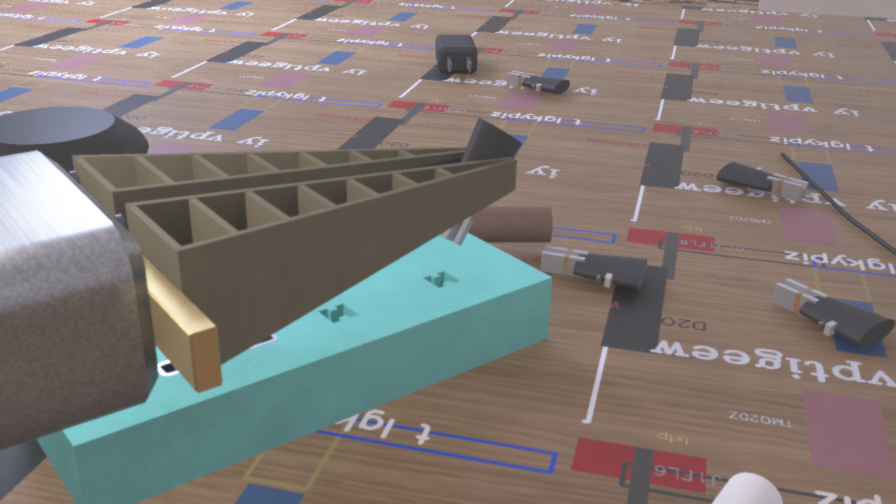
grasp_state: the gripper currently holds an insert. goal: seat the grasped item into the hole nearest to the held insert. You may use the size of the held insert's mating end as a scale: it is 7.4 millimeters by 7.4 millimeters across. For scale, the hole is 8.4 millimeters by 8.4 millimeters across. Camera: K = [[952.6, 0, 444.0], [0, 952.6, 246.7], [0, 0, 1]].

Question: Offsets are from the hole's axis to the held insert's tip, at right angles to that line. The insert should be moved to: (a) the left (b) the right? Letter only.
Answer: a
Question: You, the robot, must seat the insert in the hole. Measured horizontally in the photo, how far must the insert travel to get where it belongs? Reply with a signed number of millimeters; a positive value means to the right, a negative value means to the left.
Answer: -1.1 mm
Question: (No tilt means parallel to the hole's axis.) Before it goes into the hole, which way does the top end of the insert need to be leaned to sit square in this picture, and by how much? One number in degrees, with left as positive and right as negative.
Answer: 26°
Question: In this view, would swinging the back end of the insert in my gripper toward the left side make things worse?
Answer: No
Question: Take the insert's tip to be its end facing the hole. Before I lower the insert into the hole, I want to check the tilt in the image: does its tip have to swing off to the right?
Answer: Yes
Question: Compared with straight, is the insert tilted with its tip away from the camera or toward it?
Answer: It's tilted with its tip toward the camera.
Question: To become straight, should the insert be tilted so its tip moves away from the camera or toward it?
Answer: It should be tilted so its tip moves away from the camera.
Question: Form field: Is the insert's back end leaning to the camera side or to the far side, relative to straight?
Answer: The back end leans 22° to the far side.
